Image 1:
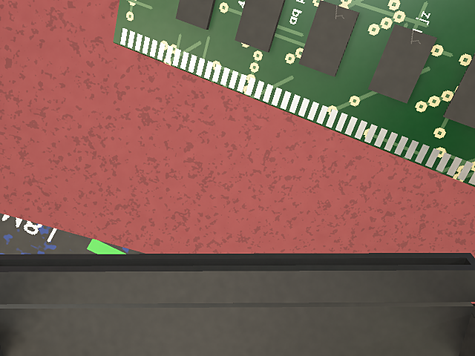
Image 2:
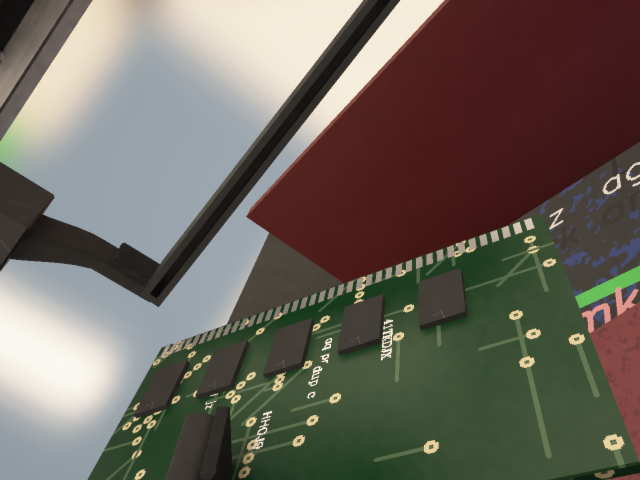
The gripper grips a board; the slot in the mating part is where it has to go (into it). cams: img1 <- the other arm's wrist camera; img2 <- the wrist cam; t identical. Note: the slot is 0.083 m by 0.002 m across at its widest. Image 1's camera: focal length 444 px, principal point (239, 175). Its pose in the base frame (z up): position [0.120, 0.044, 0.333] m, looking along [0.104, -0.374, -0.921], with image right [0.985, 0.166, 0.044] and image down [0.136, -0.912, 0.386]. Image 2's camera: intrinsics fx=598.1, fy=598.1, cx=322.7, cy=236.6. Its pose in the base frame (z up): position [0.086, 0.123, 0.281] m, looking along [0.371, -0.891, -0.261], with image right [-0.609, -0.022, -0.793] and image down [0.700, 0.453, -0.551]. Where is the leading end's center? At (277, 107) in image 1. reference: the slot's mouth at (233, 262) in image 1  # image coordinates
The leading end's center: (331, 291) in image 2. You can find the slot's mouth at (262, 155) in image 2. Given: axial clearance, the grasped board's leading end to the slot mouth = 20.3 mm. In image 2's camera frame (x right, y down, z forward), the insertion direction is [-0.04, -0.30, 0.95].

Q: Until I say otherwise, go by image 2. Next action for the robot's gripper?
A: Tilt the board's tail end 10 degrees right and 12 degrees up in the image, pivoting on its leading end. Turn it 24 degrees counterclockwise, as seen from its tail end. Move the board 0.0138 m left and 0.0230 m up in the image. Then push it straight in.
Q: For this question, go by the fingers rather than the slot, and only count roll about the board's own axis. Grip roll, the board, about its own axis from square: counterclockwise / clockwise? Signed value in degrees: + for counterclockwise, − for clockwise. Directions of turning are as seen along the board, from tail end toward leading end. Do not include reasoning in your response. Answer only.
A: 29
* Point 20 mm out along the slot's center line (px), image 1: (233, 156)
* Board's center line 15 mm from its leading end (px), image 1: (301, 35)
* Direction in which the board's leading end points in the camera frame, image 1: [-0.28, 0.87, 0.41]
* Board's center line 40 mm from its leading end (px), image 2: (295, 457)
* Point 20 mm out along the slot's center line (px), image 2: (256, 175)
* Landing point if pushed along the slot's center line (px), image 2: (326, 256)
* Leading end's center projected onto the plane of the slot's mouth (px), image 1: (273, 194)
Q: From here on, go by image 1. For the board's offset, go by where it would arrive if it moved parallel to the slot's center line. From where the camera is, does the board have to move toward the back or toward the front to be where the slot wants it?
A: front
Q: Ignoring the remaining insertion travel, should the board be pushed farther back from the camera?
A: No.
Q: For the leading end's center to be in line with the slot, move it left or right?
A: Left
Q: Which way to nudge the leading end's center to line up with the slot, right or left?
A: Left
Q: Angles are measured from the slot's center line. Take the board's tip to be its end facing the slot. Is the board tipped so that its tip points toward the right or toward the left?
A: Its tip points toward the left.
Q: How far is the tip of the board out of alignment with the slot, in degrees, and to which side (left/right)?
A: 16 degrees, left
